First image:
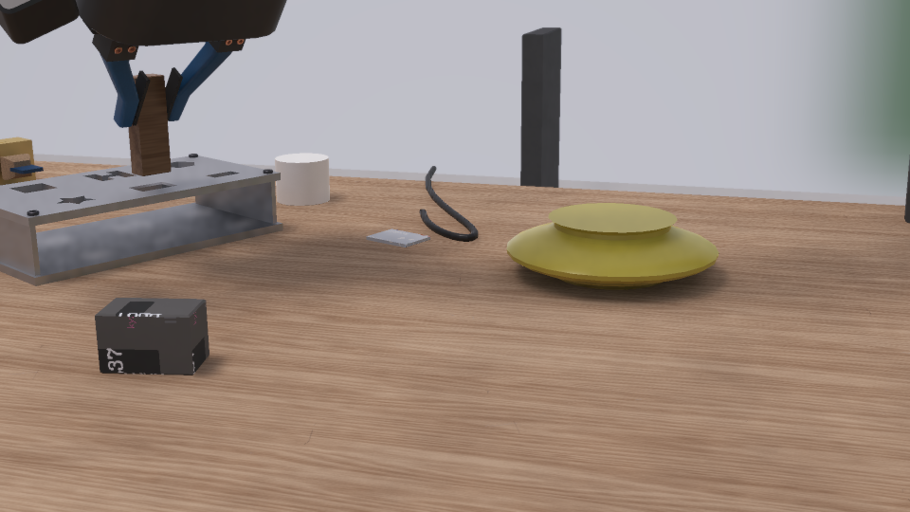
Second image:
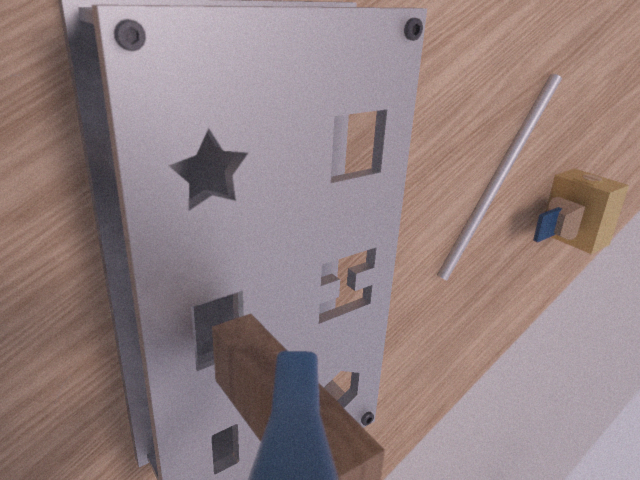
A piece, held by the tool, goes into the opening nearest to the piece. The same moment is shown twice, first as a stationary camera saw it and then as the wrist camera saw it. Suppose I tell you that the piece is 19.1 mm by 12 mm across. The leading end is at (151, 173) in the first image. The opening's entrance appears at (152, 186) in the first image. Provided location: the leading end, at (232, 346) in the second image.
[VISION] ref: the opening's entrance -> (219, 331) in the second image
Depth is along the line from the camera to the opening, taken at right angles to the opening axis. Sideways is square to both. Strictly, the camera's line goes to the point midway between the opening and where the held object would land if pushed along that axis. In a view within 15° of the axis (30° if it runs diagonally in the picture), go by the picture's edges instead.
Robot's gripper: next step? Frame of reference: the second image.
It's lined up and straight, so guide it straight in.

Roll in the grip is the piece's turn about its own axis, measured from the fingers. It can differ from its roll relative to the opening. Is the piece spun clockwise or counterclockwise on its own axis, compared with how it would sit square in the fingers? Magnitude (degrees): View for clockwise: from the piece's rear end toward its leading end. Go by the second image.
0°
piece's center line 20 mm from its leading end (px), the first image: (149, 139)
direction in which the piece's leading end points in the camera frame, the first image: [0.01, 0.96, 0.27]
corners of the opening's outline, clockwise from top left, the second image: (194, 308), (239, 294), (241, 351), (199, 367)
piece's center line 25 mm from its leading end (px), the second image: (277, 399)
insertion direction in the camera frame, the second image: [-0.57, -0.39, 0.72]
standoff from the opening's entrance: 8 mm
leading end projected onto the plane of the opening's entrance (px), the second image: (219, 331)
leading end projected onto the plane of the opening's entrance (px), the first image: (152, 186)
